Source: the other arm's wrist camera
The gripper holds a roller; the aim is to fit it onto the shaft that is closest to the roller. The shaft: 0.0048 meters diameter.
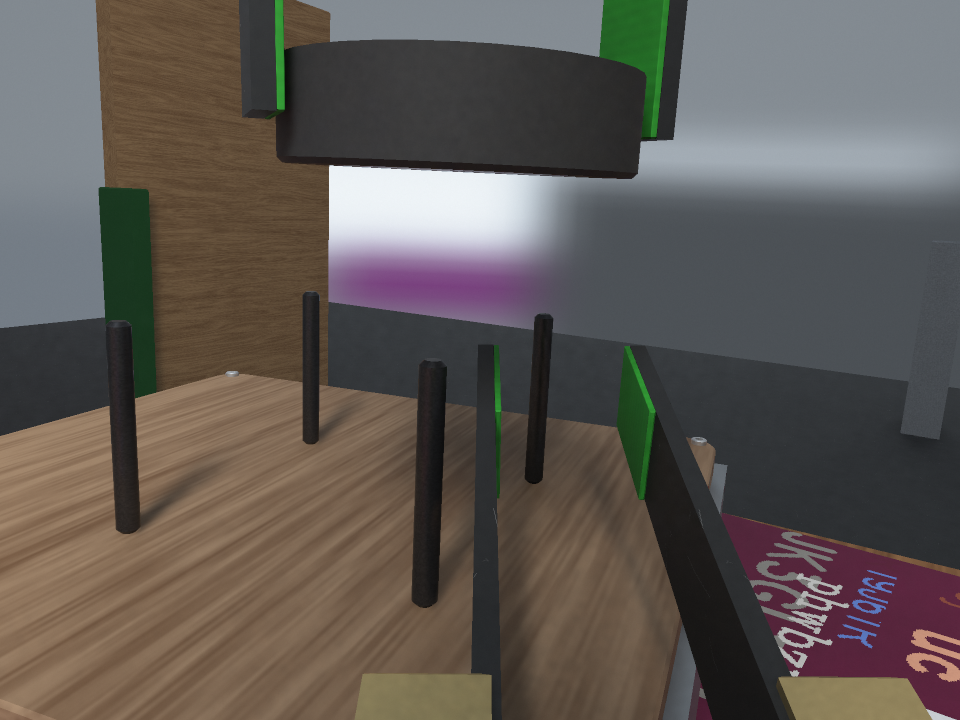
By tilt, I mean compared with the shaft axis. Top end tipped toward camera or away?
toward

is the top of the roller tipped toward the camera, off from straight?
yes

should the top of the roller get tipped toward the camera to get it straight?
no

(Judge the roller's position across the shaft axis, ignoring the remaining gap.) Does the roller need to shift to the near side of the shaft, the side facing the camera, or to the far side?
far

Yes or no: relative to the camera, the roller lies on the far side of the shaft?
No

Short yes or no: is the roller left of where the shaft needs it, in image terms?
No

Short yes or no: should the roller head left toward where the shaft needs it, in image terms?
Yes

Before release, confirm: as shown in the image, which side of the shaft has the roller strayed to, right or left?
Right
